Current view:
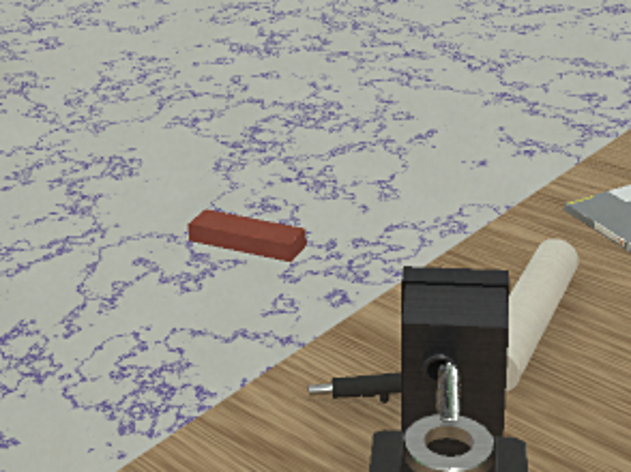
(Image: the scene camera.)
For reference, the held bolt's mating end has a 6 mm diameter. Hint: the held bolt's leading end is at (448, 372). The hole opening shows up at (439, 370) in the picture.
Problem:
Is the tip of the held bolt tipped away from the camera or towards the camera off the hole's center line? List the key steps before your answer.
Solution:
Tip at (448, 372)
30 mm back along its center line: (448, 442)
If it were straight, that would be at (447, 448)
The difference has a component of 6.0 px towards the camera
At about 3.29 px/mm, that's 6.0 / 3.29 = 1.8 mm
Its back end leans asin(1.8 / 30) = 3° that way, so its tip points away from the camera
=> away
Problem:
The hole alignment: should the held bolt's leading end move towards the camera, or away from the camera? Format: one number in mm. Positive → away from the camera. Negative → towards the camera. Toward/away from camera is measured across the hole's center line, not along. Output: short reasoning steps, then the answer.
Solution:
Tip at (448, 372), hole at (439, 370)
Gap along the axis ≈ 0.3 mm
Pushed straight in, it lands at (448, 371)
Its miss has a component of 0.5 px away from the camera
Scale that way ≈ 3.06 px/mm
Offset = 0.5 / 3.06 = 0.2 mm
=> -0.2
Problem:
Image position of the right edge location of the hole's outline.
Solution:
(452, 371)
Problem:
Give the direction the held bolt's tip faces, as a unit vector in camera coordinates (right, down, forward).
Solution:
[0.12, -0.35, 0.93]
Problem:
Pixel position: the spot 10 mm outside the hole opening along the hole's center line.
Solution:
(439, 394)
